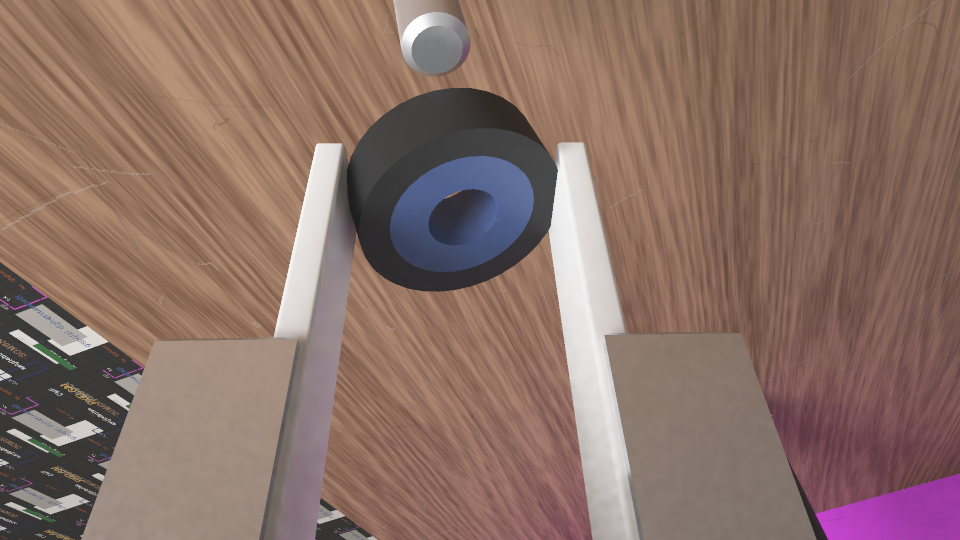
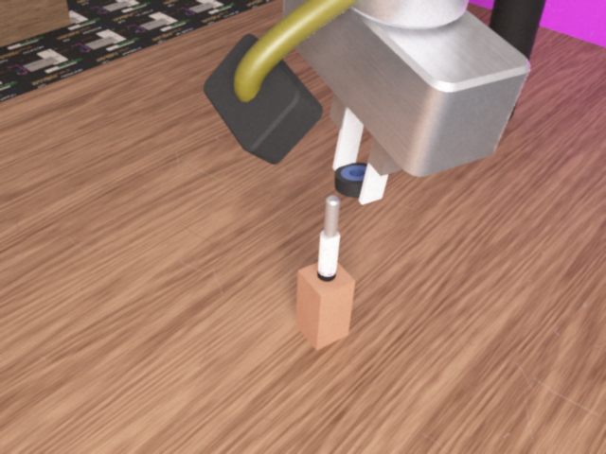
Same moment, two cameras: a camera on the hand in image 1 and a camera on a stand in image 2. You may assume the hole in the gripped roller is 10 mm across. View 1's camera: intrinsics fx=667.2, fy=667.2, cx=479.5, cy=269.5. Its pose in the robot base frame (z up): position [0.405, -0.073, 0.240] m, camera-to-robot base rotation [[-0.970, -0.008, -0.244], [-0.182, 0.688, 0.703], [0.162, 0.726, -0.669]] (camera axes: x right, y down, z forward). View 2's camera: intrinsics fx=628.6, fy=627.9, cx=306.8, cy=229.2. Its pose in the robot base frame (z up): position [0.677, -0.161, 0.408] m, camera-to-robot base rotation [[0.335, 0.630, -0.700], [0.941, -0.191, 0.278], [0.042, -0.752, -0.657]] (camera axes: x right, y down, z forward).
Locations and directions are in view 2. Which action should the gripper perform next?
Swing the gripped roller's rear end 6° right and 7° towards the camera, pivoting on its leading end. Move the gripped roller 14 mm left and 10 mm towards the camera. Then guide it straight on.
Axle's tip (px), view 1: (437, 50)
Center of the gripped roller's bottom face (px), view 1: (442, 172)
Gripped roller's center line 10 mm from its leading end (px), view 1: (463, 216)
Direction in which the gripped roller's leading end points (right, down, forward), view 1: [-0.31, -0.70, 0.65]
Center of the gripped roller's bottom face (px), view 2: (357, 187)
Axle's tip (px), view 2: (333, 198)
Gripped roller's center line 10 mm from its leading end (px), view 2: (357, 173)
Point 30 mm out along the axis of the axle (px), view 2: (336, 159)
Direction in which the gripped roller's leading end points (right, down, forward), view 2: [0.04, 0.83, 0.55]
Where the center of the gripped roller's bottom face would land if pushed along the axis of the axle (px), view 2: (356, 191)
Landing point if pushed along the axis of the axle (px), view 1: (439, 157)
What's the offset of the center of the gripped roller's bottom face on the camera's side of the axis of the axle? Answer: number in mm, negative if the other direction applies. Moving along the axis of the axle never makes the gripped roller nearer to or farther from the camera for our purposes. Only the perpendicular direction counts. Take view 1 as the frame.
-17
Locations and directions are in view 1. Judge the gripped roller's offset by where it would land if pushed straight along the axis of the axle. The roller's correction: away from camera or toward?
Toward the camera.
